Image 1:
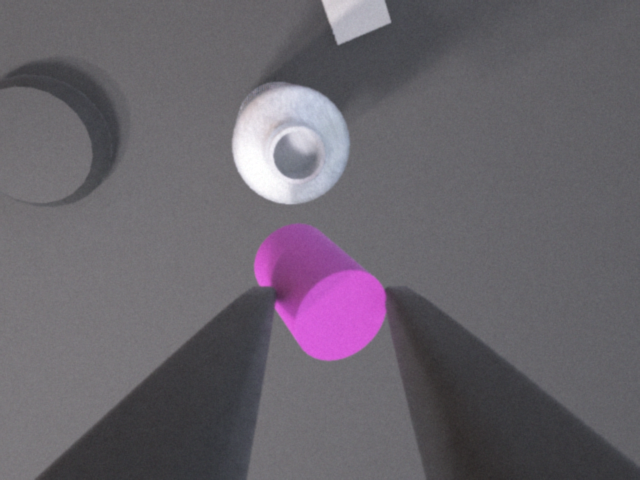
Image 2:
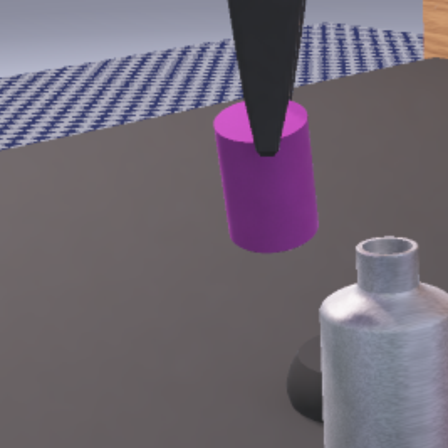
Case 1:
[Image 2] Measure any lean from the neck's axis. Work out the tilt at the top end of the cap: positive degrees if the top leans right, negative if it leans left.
-3°

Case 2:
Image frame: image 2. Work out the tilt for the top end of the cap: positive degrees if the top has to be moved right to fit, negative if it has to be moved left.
+3°

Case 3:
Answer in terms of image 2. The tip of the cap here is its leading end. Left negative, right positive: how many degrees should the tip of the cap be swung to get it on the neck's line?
-3°

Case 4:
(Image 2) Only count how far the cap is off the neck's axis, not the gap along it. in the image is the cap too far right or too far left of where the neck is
too far left

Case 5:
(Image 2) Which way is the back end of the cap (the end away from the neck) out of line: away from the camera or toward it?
Toward it

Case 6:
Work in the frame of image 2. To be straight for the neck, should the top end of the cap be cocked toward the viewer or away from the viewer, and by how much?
Away from the viewer, 15°

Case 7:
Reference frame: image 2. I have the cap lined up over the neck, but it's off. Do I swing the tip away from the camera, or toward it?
Toward the camera.
